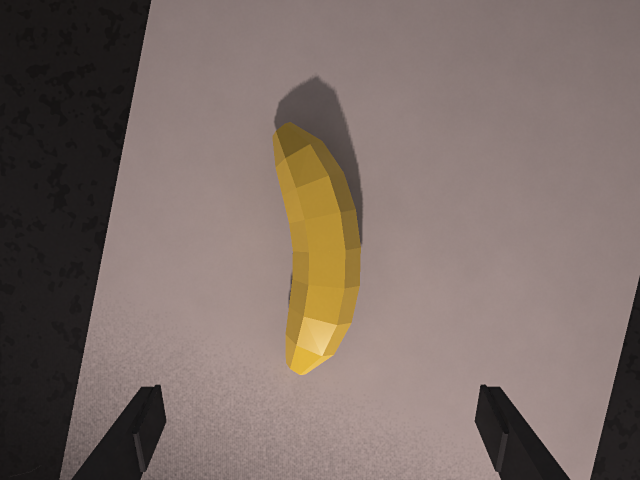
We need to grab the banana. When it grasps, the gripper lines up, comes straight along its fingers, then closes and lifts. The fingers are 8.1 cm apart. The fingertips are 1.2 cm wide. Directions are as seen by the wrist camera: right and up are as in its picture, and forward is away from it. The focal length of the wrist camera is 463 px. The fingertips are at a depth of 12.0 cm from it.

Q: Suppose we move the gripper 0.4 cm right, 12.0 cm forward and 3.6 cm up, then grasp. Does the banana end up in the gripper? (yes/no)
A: yes

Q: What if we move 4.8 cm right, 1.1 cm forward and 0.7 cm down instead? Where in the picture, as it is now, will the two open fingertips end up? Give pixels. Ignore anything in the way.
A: [347, 412] and [634, 412]

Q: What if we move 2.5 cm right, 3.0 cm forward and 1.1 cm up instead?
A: [273, 335] and [524, 335]
